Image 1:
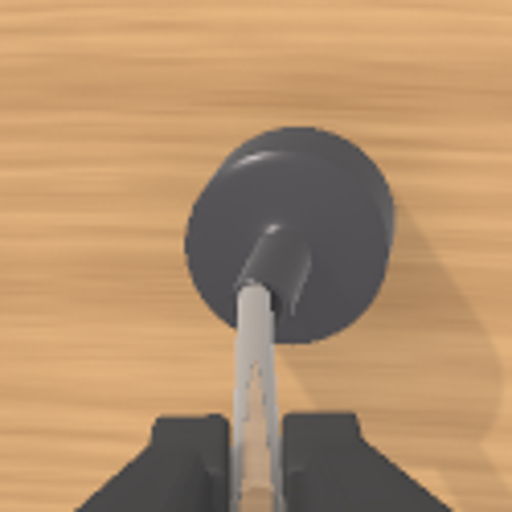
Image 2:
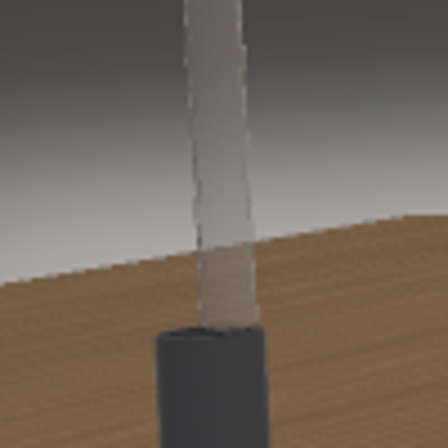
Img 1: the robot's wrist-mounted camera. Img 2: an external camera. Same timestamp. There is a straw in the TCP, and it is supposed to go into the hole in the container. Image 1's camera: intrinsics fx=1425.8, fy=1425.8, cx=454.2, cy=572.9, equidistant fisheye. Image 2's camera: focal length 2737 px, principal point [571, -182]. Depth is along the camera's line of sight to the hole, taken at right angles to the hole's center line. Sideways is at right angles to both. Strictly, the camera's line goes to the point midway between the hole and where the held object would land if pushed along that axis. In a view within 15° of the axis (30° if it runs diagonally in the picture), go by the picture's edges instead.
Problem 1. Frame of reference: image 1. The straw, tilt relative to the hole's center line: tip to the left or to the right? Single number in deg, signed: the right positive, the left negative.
-5
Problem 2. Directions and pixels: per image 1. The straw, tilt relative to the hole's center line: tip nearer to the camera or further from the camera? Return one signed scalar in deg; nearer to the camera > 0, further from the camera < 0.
-11
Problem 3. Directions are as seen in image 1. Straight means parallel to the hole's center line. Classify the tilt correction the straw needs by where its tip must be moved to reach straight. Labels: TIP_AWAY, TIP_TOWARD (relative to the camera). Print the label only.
TIP_TOWARD
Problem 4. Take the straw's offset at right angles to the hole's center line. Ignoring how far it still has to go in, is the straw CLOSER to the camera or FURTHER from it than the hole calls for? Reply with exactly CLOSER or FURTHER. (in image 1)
CLOSER
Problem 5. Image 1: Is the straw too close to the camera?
Yes.
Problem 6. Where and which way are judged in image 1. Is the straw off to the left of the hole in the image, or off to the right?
It's off to the left.
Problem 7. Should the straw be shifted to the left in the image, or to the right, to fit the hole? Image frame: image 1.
It should be shifted to the right.
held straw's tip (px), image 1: [254, 299]
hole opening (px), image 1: [259, 309]
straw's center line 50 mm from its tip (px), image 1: [255, 369]
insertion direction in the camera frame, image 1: [0.03, -0.51, 0.86]
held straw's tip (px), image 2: [229, 321]
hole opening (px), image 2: [209, 331]
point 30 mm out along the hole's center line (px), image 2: [196, 52]
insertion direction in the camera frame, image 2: [0.06, 1.00, -0.06]
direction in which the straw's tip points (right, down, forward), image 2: [0.03, 0.99, 0.15]
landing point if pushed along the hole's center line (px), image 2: [229, 330]
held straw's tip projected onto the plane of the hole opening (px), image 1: [255, 298]
